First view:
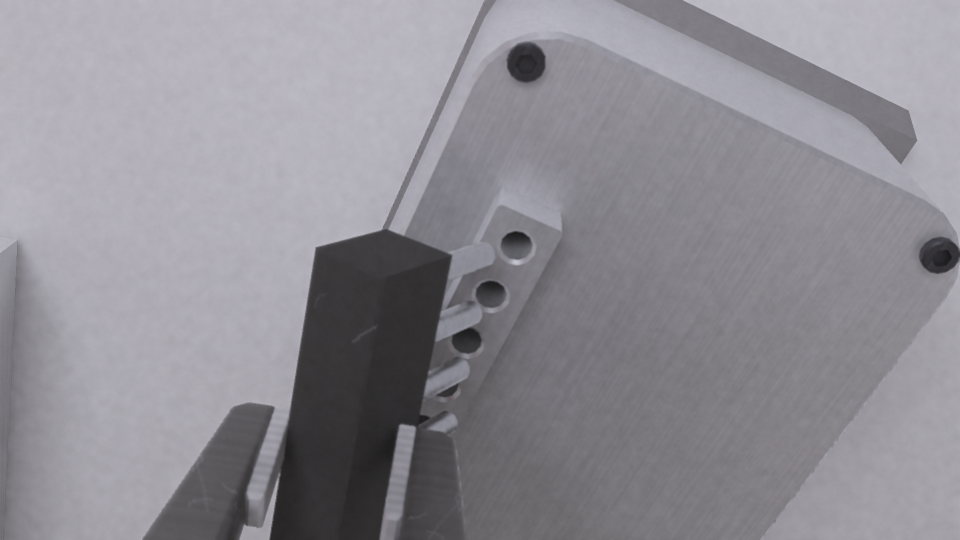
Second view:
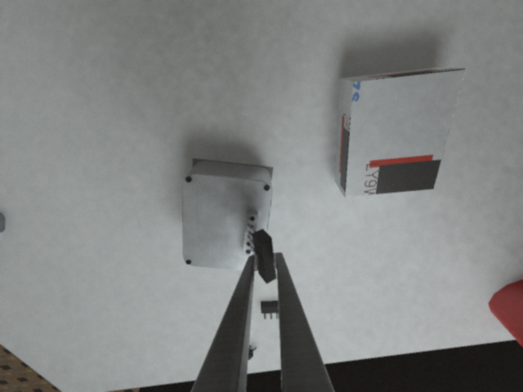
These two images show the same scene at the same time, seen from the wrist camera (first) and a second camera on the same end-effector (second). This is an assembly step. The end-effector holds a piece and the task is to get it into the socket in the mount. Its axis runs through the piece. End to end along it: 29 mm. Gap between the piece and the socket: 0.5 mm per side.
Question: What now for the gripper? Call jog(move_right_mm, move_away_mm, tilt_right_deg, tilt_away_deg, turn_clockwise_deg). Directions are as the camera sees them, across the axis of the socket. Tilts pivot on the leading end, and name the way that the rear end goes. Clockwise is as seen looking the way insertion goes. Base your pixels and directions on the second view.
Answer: jog(-0.4, 0.0, -30, -2, 15)
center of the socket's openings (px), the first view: (466, 342)
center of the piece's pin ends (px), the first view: (459, 368)
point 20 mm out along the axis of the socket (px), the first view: (454, 428)
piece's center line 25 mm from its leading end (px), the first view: (339, 429)
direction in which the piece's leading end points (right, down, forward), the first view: [0.50, -0.18, 0.85]
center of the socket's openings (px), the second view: (250, 235)
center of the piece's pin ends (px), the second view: (250, 240)
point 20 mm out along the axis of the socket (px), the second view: (249, 250)
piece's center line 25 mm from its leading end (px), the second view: (266, 259)
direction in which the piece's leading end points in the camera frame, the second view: [-0.50, -0.40, 0.77]
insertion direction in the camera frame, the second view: [-0.01, -0.40, 0.92]
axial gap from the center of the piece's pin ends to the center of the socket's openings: 6.9 mm
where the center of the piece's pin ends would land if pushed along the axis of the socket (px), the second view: (250, 235)
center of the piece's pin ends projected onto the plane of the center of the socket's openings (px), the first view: (463, 341)
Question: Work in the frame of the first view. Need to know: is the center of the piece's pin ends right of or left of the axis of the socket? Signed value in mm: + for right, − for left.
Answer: -0.4
